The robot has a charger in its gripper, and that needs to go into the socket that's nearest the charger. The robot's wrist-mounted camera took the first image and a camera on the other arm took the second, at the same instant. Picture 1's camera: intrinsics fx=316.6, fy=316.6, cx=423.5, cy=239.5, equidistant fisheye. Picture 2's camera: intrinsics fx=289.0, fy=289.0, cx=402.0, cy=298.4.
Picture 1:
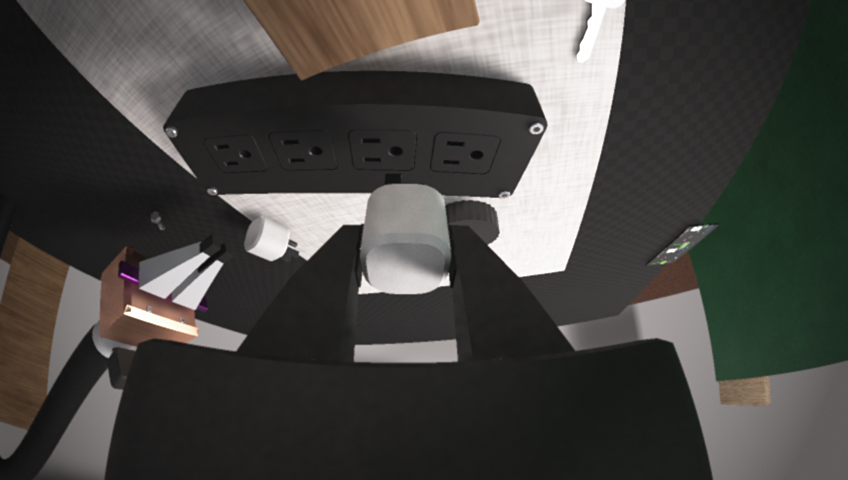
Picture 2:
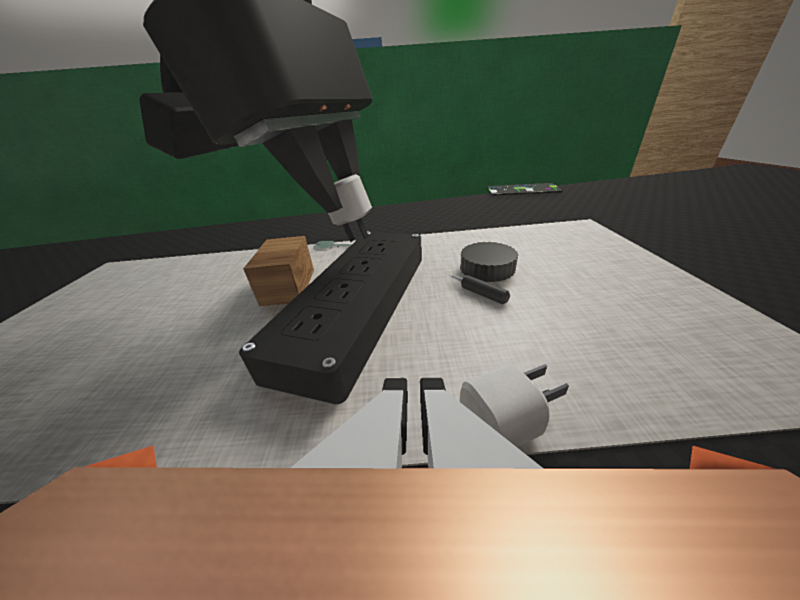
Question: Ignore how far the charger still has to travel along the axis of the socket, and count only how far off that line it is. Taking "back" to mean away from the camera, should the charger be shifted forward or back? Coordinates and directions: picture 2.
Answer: forward
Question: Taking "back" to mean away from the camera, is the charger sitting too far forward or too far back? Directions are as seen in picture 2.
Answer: too far back
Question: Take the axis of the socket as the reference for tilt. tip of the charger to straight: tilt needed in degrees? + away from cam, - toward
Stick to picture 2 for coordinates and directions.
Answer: +8°
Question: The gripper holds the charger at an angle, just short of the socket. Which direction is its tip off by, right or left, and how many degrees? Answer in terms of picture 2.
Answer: Right, 15 degrees
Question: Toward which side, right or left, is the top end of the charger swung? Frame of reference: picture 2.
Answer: left
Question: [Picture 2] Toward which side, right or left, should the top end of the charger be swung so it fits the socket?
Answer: right
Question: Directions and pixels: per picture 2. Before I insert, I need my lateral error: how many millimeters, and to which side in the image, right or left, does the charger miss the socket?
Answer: 4.4 mm, right
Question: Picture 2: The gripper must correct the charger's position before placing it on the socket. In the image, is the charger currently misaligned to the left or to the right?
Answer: To the right
